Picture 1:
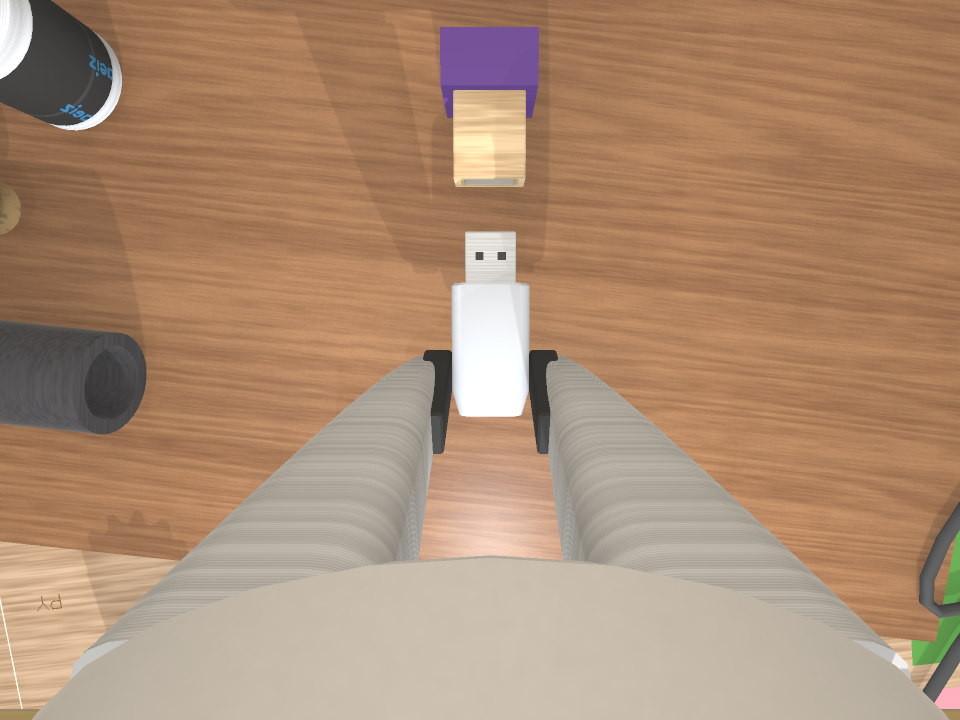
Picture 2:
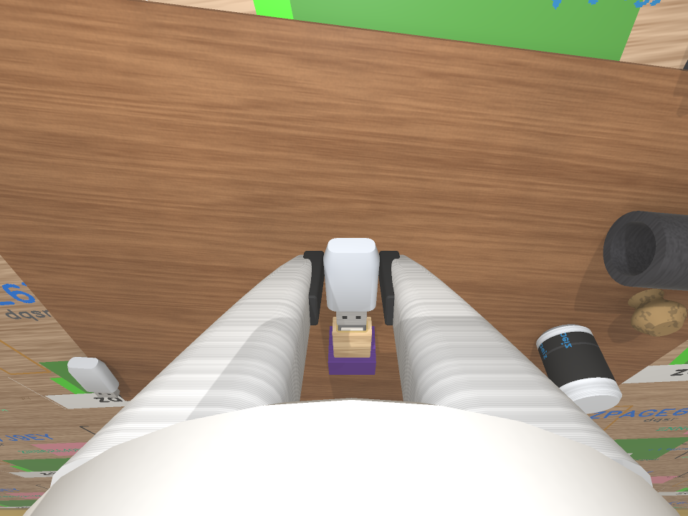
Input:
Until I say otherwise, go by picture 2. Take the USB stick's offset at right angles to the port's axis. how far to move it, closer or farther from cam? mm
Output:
farther, 5.8 mm
